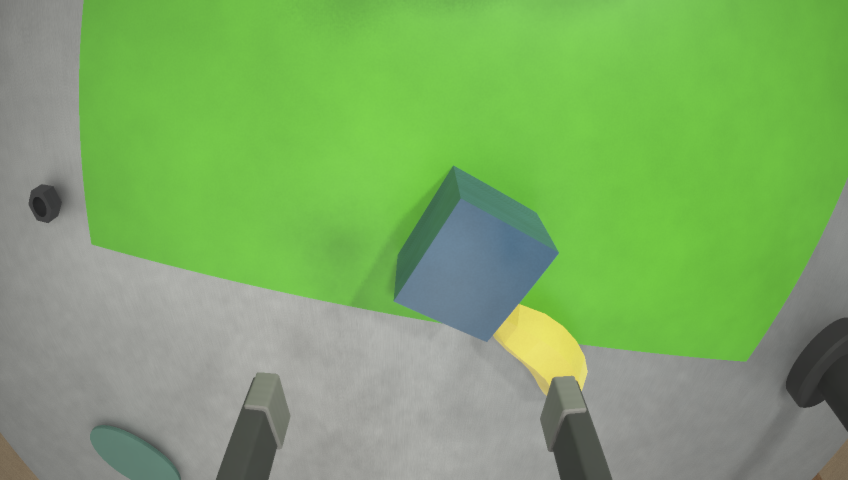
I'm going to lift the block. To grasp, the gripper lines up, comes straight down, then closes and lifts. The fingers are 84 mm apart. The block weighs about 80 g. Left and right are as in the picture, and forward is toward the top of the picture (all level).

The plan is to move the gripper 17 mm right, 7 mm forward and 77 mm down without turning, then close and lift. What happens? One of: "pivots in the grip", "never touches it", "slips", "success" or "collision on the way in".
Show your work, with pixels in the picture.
Open fingertips: (362, 258) and (545, 260)
Their height above the table: 11 mm
Way in: clear.
The fingers overlap it by 26 mm from their tips.
Width at the pads: 58 mm
Once gripped, the pads press on it about 10° from head-on.
Weight: about 80 g
Center of mass: (470, 254), 9 mm horizontally from the middle of where it's gripped
The pads can hold that.
Answer: success

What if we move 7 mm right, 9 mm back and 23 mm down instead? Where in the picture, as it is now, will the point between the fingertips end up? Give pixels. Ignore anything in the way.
(434, 371)

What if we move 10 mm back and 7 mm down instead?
(415, 405)

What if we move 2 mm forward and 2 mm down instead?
(415, 394)

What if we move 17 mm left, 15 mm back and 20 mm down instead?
(370, 388)

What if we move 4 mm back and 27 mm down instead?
(415, 354)

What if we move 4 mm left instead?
(402, 402)

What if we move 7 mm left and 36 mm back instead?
(396, 462)

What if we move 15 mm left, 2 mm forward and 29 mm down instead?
(373, 338)
